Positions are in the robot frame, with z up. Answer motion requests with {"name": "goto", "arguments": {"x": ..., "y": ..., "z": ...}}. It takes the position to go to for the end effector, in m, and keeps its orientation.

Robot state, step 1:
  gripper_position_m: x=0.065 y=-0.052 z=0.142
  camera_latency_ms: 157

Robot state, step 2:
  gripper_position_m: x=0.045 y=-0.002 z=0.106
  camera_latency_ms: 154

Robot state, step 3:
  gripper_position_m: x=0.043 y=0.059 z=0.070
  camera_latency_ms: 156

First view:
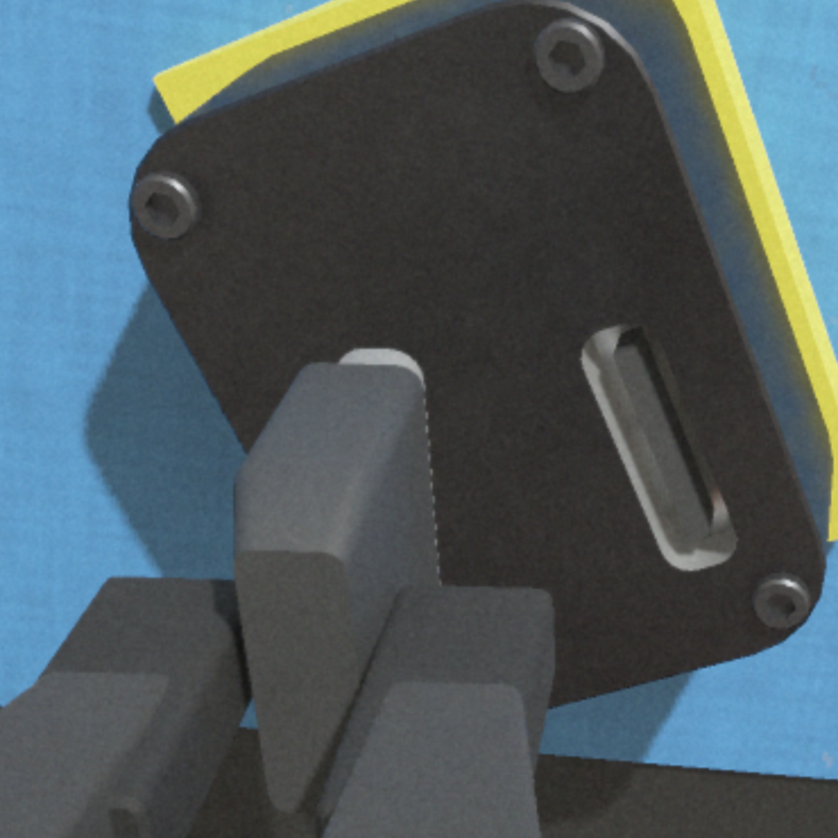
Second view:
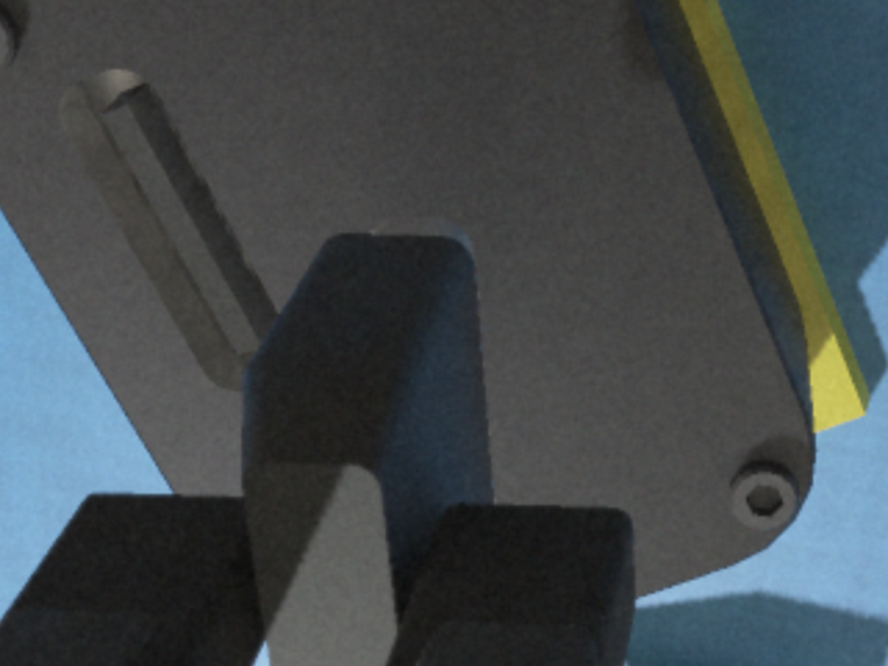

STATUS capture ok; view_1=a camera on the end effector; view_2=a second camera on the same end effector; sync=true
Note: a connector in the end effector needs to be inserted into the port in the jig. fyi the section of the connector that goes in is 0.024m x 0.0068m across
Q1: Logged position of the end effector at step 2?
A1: x=0.045 y=-0.002 z=0.106
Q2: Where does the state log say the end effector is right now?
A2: x=0.043 y=0.059 z=0.070
